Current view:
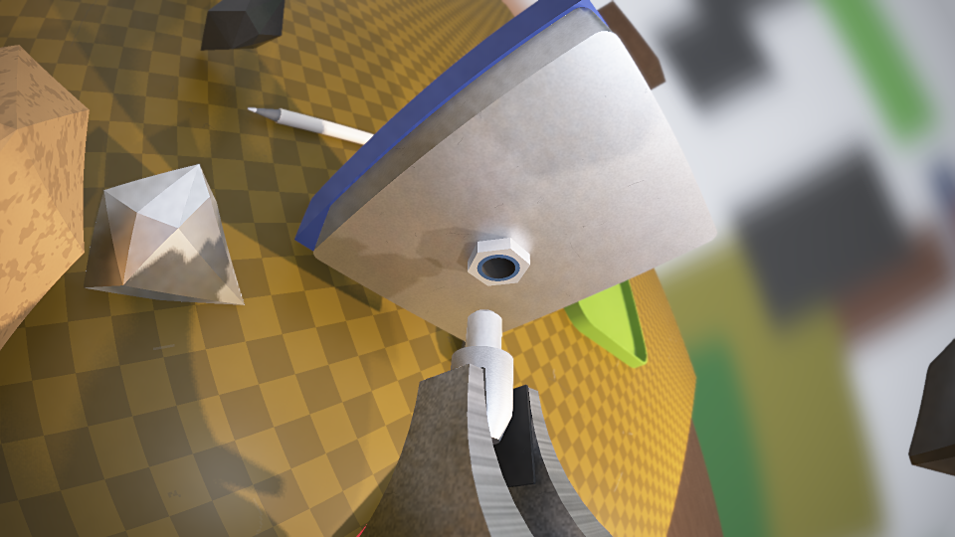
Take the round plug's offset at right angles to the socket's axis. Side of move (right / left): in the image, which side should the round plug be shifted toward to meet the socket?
Right

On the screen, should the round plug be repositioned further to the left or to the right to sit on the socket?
It should be repositioned further to the right.

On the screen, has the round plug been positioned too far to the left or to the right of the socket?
It has been positioned too far to the left.

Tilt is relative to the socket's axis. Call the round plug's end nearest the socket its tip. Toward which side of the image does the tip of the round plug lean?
Right

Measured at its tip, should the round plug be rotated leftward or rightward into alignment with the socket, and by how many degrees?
Leftward, 2.4°

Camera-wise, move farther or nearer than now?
Nearer

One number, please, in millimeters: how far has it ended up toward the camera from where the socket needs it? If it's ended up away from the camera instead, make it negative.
-2 mm
